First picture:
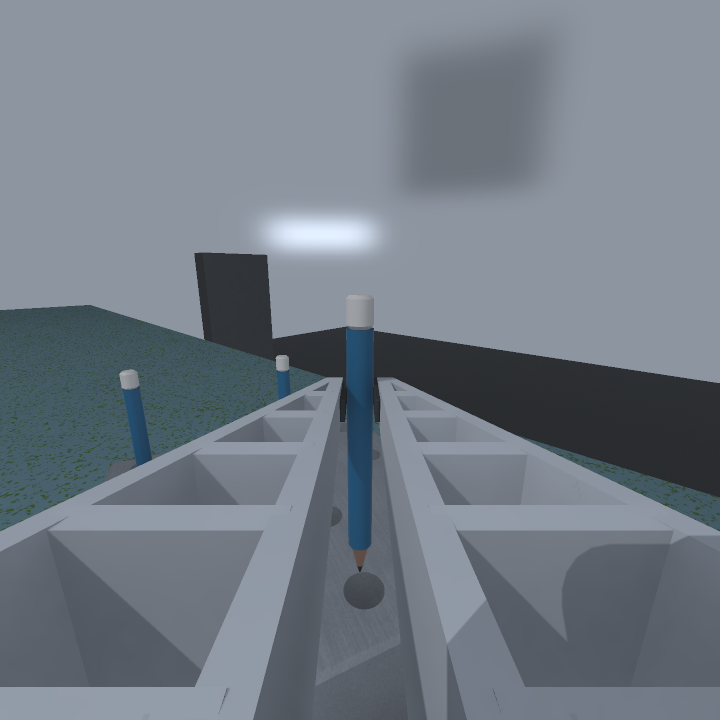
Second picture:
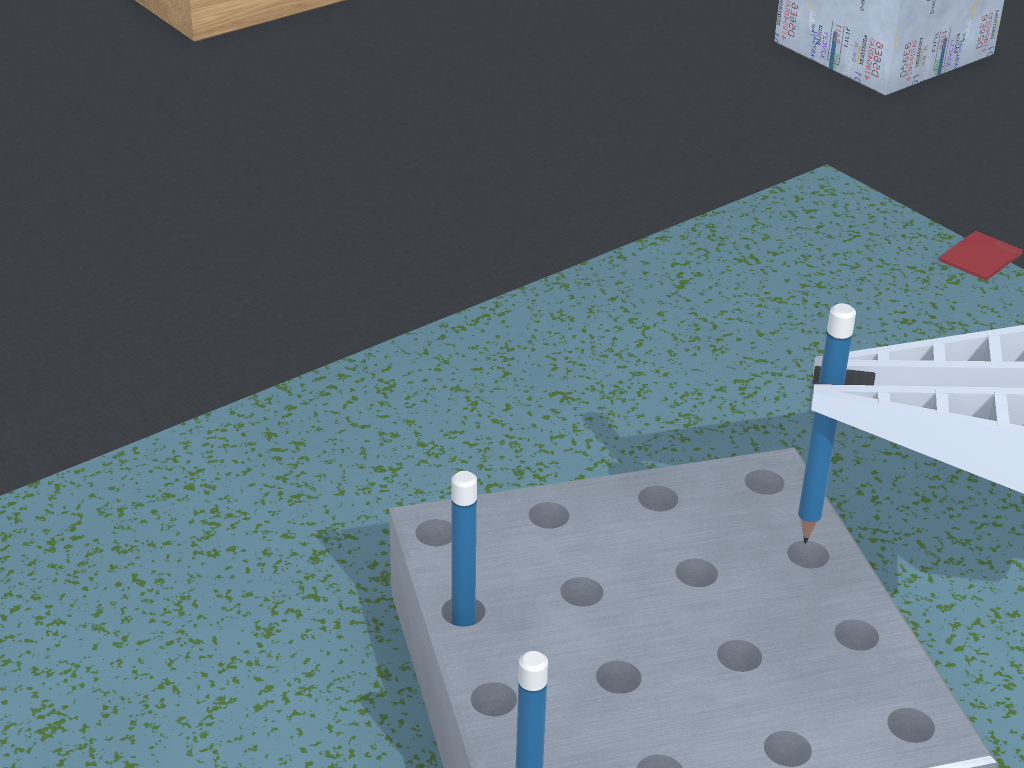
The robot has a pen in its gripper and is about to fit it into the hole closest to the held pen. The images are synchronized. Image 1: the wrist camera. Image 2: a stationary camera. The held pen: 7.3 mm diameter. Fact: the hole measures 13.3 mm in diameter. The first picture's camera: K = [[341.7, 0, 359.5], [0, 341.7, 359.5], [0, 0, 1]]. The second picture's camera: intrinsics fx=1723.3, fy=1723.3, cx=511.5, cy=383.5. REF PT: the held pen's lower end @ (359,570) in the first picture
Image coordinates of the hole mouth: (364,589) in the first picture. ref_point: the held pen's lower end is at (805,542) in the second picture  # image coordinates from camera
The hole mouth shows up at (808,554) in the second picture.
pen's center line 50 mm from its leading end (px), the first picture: (359,429)
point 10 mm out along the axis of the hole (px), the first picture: (364,564)
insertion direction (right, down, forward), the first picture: [0.00, 0.97, 0.25]
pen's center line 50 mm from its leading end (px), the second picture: (826,414)
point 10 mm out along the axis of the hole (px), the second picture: (812,530)
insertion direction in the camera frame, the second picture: [-0.02, 0.81, 0.58]
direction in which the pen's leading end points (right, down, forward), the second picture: [-0.02, 0.81, 0.58]
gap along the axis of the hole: 5.8 mm
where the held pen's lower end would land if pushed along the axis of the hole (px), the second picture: (803,556)
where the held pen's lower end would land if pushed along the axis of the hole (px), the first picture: (359,585)

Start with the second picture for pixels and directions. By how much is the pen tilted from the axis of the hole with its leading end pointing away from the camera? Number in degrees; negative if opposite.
0

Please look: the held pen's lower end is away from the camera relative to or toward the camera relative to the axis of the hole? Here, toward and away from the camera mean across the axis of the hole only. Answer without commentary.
toward
